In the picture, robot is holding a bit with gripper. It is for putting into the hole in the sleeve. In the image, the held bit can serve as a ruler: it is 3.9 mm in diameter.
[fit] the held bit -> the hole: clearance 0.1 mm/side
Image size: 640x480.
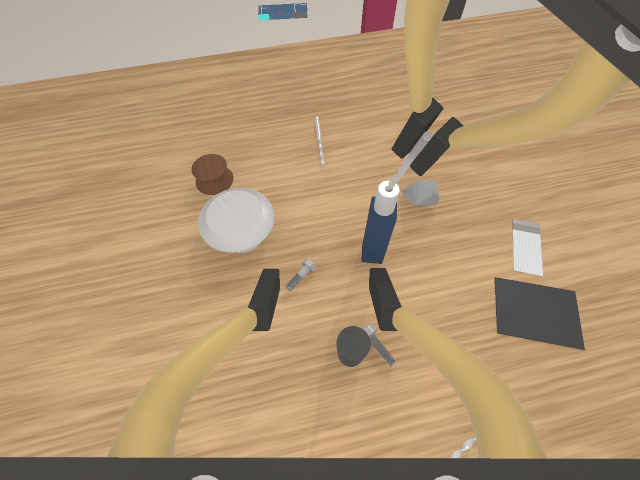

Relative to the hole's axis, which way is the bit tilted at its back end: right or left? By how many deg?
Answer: Right, 9°
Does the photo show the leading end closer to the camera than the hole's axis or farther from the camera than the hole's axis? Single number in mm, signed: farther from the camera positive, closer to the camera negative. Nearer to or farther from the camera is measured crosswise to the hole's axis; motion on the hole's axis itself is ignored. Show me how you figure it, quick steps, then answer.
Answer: Leading end at (388, 188), hole at (388, 188)
Gap along the axis ≈ 4.8 mm
Pushed straight in, it lands at (386, 193)
Its miss has a component of 5.0 px closer to the camera
Scale that way ≈ 1.41 px/mm
Offset = 5.0 / 1.41 = 3.5 mm
Answer: -3.5
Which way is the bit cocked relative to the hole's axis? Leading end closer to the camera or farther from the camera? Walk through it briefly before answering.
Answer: Leading end at (388, 188)
50 mm back along its center line: (418, 149)
If it were straight, that would be at (407, 113)
The difference has a component of 26.6 px closer to the camera
At about 1.71 px/mm, that's 26.6 / 1.71 = 15.6 mm
Its back end leans asin(15.6 / 50) = 18° that way, so its leading end points farther from the camera
Answer: Farther
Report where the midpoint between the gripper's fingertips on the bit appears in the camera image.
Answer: (412, 155)
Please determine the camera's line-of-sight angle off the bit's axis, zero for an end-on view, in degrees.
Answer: 23°
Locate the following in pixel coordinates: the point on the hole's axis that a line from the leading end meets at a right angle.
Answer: (390, 183)
